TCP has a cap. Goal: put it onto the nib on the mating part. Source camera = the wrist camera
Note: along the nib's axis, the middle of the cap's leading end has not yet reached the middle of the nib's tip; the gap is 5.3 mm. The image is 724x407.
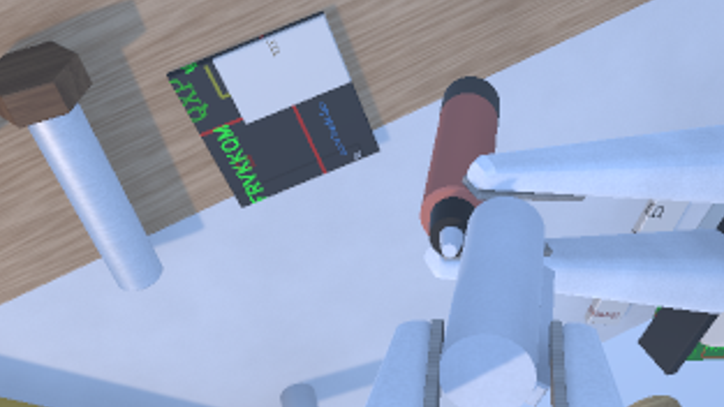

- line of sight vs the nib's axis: 31 degrees
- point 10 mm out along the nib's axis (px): [445, 277]
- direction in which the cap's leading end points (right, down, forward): [0.07, -0.52, 0.85]
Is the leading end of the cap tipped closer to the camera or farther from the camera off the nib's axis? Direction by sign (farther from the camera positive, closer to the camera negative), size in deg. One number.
2
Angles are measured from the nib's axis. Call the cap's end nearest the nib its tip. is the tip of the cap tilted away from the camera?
yes
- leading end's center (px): [506, 231]
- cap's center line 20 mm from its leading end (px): [499, 282]
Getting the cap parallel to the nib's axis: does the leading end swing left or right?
left
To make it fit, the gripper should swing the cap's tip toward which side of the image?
Left
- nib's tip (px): [449, 251]
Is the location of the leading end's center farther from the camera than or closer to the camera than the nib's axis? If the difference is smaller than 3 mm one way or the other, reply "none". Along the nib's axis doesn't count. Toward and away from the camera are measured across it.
closer
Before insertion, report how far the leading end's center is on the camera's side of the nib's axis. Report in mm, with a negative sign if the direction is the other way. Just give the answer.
9.0
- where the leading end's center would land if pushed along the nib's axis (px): [507, 217]
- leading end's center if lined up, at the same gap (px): [447, 264]
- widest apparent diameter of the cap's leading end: 78 px
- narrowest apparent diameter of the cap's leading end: 69 px
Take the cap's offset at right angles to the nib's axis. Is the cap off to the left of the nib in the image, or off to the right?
It's off to the right.
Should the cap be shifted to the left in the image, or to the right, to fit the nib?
It should be shifted to the left.
